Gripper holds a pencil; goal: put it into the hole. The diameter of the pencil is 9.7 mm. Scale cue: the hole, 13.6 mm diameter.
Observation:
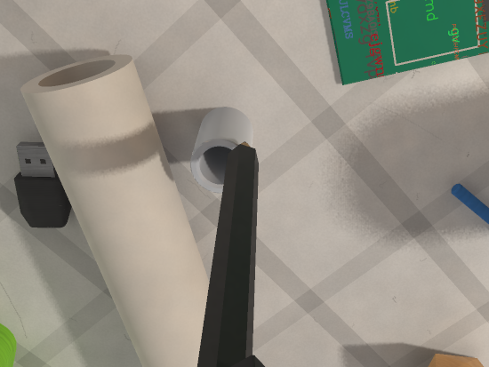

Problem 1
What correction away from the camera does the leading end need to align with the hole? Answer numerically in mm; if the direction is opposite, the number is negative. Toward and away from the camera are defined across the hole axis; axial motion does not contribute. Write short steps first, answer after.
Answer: Leading end at [244, 142], hole at [220, 166]
Gap along the axis ≈ 0.2 mm
Pushed straight in, it lands at [244, 142]
Its miss has a component of 28.0 px towards the camera
Scale that way ≈ 2.87 px/mm
Offset = 28.0 / 2.87 = 9.8 mm
=> 9.8

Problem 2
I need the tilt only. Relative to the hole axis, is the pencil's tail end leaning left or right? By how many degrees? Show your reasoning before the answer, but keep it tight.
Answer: Leading end at [244, 142]
50 mm back along its center line: [238, 213]
If it were straight, that would be at [236, 214]
The difference has a component of 1.9 px right
At about 3.97 px/mm, that's 1.9 / 3.97 = 0.5 mm
Its tail end leans asin(0.5 / 50) = 1° that way, so its leading end points left
=> 1° right

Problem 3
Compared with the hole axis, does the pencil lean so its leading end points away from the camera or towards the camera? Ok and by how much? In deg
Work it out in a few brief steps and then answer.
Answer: Leading end at [244, 142]
50 mm back along its center line: [238, 213]
If it were straight, that would be at [236, 214]
The difference has a component of 1.9 px towards the camera
At about 3.49 px/mm, that's 1.9 / 3.49 = 0.5 mm
Its tail end leans asin(0.5 / 50) = 1° that way, so its leading end points away from the camera
=> 1° away

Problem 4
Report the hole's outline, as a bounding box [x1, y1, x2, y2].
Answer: [199, 147, 240, 185]

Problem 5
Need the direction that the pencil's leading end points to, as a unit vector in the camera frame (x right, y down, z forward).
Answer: [-0.06, -0.49, 0.87]
